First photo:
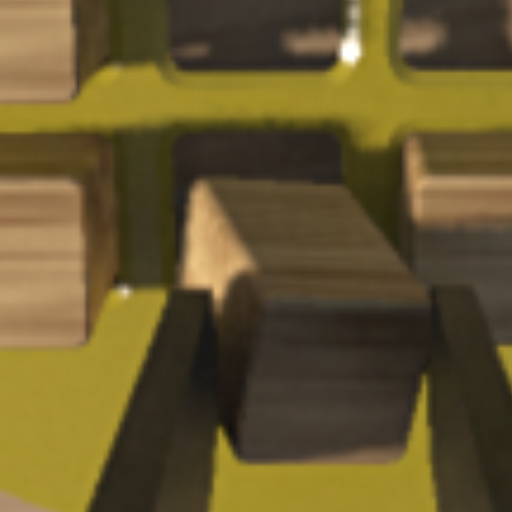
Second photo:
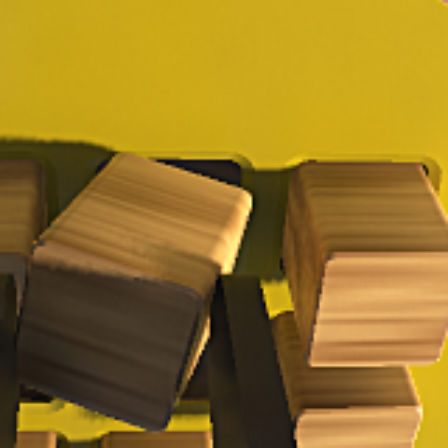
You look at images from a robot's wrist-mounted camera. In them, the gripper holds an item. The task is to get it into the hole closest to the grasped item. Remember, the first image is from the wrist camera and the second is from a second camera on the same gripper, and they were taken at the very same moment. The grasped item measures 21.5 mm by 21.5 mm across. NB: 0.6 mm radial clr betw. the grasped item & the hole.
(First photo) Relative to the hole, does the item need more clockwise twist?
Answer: No.
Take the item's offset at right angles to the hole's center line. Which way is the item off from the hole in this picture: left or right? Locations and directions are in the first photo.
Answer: right
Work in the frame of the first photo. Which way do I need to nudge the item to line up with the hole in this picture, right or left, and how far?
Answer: Left, 0.7 mm
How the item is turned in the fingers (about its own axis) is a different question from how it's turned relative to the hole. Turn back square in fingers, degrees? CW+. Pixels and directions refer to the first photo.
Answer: -12°
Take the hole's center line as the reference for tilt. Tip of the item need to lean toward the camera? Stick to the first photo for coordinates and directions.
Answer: No
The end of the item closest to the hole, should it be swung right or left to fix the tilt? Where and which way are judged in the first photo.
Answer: It should be swung right.
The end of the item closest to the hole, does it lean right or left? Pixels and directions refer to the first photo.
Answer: It leans left.
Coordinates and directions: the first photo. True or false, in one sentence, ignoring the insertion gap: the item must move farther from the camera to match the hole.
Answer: False, it must not move farther from the camera.
